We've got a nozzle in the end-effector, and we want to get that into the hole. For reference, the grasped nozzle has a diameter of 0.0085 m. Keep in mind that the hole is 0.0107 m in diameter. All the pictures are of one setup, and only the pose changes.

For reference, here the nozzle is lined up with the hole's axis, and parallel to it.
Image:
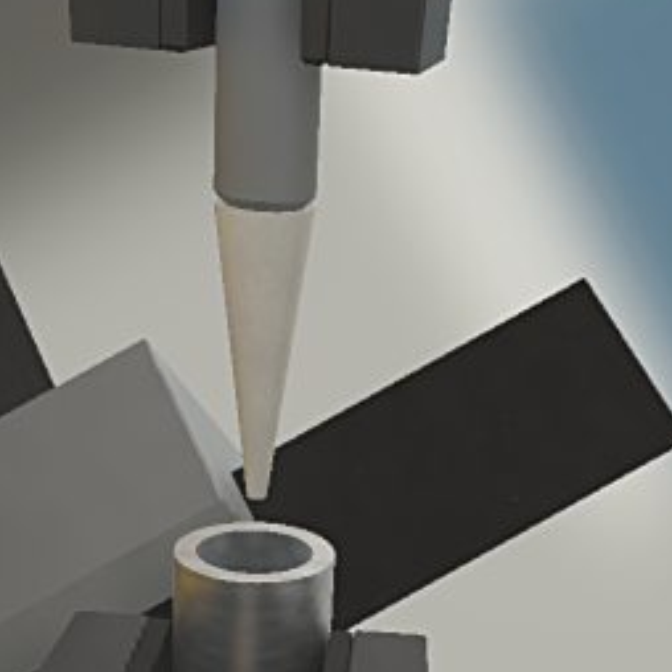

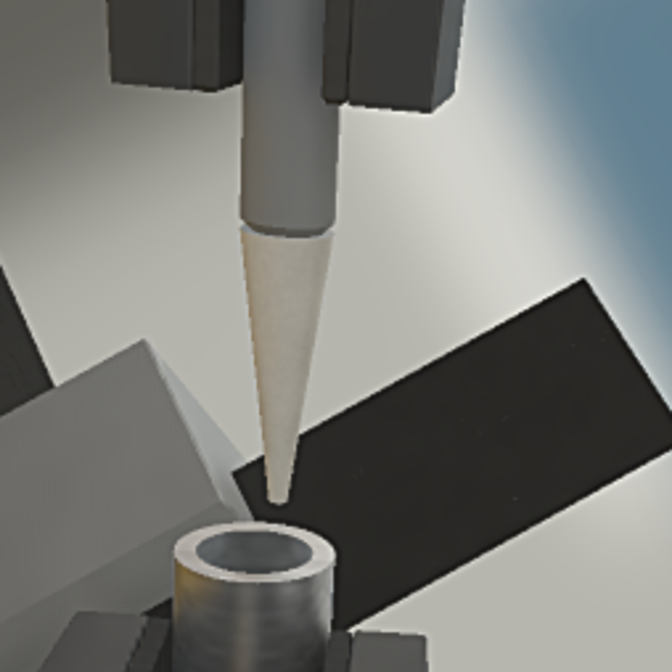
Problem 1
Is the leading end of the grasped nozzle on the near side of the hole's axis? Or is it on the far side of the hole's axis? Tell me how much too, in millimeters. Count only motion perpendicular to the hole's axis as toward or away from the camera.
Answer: 9 mm to the far side
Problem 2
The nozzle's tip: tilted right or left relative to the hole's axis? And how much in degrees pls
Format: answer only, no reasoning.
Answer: 0.0°
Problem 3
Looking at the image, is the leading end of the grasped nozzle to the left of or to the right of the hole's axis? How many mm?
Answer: 2 mm right
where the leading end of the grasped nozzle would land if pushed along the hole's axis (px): (277, 517)

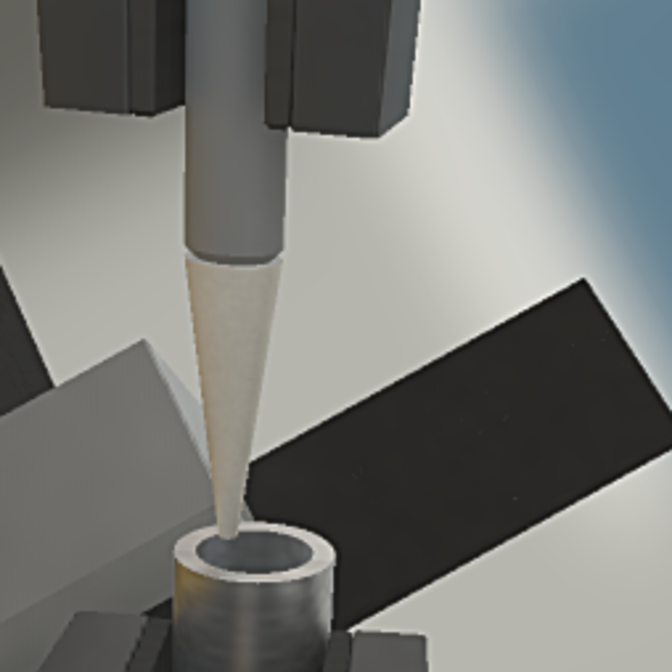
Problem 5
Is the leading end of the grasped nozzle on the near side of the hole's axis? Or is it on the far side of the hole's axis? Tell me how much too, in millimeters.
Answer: 3 mm to the far side
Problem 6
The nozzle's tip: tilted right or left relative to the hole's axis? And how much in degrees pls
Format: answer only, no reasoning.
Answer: 0.0°
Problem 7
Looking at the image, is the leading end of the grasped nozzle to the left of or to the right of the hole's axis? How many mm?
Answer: 3 mm left
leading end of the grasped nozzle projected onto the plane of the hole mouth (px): (227, 537)

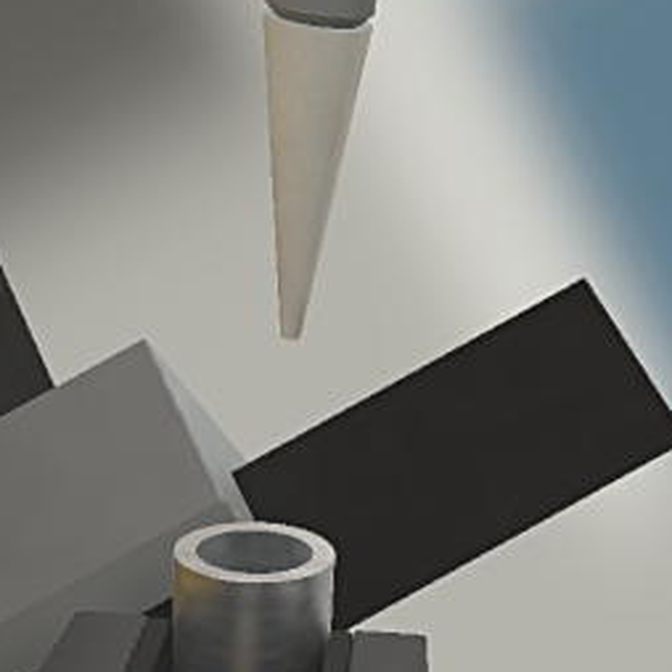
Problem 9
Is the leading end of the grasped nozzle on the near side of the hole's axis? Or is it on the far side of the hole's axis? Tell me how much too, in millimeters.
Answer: 3 mm to the near side
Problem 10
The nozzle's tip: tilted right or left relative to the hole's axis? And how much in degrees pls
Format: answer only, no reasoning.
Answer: 2.7° left
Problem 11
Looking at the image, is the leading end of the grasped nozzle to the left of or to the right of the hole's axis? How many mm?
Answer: 3 mm right
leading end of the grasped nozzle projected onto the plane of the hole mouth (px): (282, 564)
